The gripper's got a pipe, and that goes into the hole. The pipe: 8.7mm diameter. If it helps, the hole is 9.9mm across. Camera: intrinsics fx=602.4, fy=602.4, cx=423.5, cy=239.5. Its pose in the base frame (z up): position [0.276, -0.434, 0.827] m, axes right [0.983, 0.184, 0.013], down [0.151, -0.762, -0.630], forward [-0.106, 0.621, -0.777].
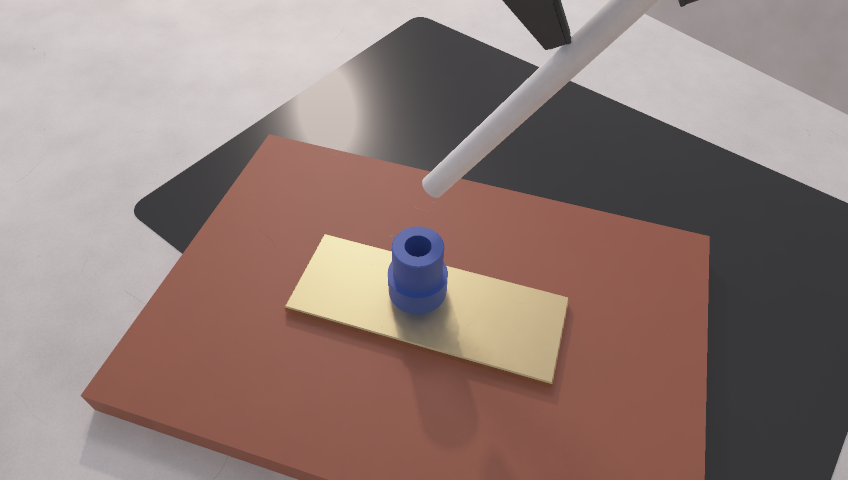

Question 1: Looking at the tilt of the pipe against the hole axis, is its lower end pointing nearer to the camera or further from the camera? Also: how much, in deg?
Further, 4°
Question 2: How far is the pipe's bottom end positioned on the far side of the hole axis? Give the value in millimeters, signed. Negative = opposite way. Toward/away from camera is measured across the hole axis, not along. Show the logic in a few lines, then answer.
Lower end at (432, 187), hole at (418, 245)
Gap along the axis ≈ 16.5 mm
Pushed straight in, it lands at (431, 217)
Its miss has a component of 28.4 px further from the camera
Scale that way ≈ 2.08 px/mm
Offset = 28.4 / 2.08 = 13.7 mm
Final answer: 13.7
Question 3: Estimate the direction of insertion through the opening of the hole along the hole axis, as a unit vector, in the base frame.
[0.00, 0.00, -1.00]
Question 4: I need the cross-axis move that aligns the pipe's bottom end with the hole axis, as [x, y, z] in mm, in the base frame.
[-2.3, -14.3, 0.0]
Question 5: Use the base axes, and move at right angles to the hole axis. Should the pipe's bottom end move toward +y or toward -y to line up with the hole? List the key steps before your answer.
Move to the right ≈ -4.7 mm, along [0.99, 0.17, 0.00]
Move further from the camera ≈ -13.7 mm, along [-0.17, 0.99, 0.00]
y: -4.7 × 0.17 + -13.7 × 0.99 = -14.4 mm
Final answer: -y
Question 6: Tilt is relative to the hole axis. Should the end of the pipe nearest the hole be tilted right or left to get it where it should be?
right
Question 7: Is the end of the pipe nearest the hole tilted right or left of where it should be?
left
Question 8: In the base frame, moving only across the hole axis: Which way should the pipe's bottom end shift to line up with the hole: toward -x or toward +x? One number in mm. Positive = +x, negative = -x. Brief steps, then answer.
Move to the right ≈ -4.7 mm, along [0.99, 0.17, 0.00]
Move further from the camera ≈ -13.7 mm, along [-0.17, 0.99, 0.00]
x: -4.7 × 0.99 + -13.7 × -0.17 = -2.3 mm
Final answer: -2.3
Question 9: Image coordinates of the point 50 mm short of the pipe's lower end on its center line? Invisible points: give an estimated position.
(528, 98)
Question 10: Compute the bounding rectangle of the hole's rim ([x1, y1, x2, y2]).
[404, 235, 431, 256]
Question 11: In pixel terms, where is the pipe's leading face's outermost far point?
(432, 178)
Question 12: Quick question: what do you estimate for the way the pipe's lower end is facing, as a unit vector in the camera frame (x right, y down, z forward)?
[-0.56, 0.47, 0.68]
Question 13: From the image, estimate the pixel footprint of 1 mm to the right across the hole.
2.8
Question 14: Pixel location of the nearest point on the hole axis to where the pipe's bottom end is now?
(418, 215)
